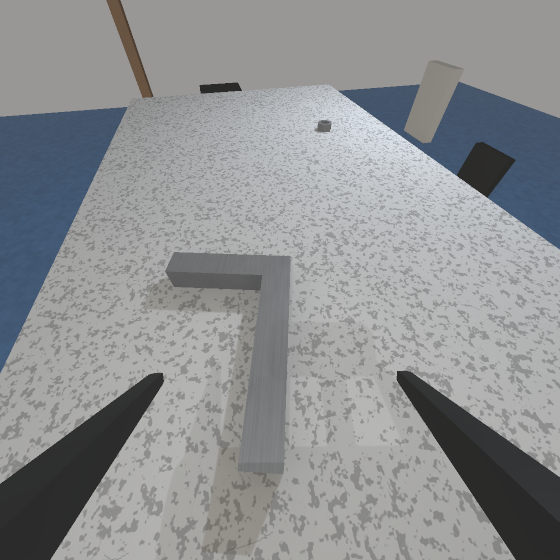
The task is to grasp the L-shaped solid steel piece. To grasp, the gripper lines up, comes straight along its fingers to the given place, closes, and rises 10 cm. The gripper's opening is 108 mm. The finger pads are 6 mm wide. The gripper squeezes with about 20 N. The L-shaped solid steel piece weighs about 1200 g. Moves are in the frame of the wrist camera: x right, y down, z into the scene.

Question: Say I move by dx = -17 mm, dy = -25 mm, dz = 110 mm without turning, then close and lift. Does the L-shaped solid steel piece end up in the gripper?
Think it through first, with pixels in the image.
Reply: Open fingertips: (203, 302) and (320, 301)
Their height above the table: 6 mm
Way in: clear.
The fingers overlap it by 31 mm from their tips.
Width at the pads: 25 mm
Once gripped, the pads press on it head-on.
Weight: about 1200 g
Center of mass: (250, 312)
The pads can hold that.
Answer: Yes.
